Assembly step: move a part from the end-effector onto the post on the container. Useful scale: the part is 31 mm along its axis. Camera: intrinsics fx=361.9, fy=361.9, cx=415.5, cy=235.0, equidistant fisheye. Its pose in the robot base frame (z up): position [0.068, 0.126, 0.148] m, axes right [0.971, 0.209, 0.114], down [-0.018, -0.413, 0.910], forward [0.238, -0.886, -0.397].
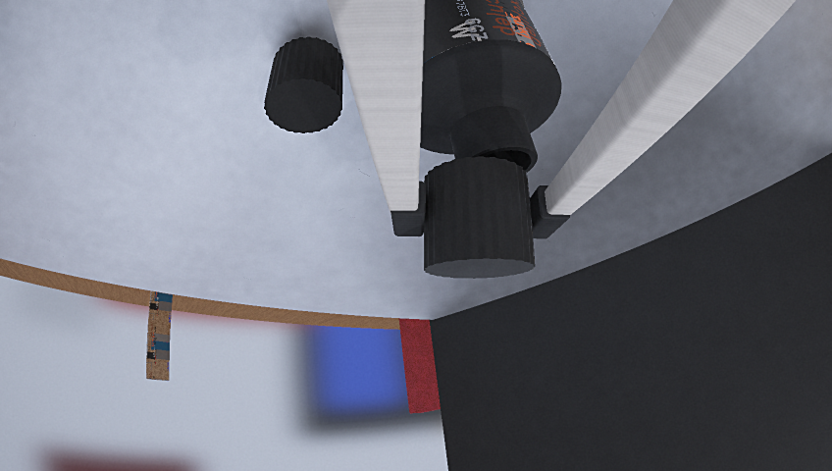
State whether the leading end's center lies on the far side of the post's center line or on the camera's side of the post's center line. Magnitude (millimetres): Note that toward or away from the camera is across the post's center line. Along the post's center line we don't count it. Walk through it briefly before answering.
Leading end at (475, 180), post at (499, 168)
Gap along the axis ≈ 6.0 mm
Pushed straight on, it lands at (472, 165)
Its miss has a component of 9.3 px towards the camera
Scale that way ≈ 1.24 px/mm
Offset = 9.3 / 1.24 = 7.5 mm
Answer: 7.5 mm to the camera's side
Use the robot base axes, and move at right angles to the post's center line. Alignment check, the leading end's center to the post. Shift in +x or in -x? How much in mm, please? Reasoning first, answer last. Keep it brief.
Move right ≈ 9.3 mm, along [0.87, 0.50, -0.01]
Move away from the camera ≈ 7.5 mm, along [0.50, -0.86, -0.10]
x: 9.3 × 0.87 + 7.5 × 0.5 = 11.8 mm
Answer: 11.8 mm +x
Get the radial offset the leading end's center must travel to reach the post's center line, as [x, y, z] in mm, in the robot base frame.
[11.8, -1.8, -0.8]
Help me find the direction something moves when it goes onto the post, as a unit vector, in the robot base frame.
[-0.06, 0.08, -1.00]
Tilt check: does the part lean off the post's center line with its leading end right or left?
right
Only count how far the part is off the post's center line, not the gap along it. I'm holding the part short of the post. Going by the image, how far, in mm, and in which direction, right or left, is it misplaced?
9.3 mm, left
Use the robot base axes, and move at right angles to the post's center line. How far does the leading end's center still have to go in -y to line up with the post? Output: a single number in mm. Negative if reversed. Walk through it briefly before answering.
Move right ≈ 9.3 mm, along [0.87, 0.50, -0.01]
Move away from the camera ≈ 7.5 mm, along [0.50, -0.86, -0.10]
y: 9.3 × 0.5 + 7.5 × -0.86 = -1.8 mm
Answer: 1.8
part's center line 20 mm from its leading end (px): (478, 236)
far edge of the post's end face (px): (502, 183)
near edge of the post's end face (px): (495, 149)
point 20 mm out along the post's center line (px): (512, 218)
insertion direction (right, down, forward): [-0.15, -0.94, 0.31]
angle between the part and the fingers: 93°
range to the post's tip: 13.5 cm
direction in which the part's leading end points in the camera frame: [0.01, -0.96, 0.27]
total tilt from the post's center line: 10°
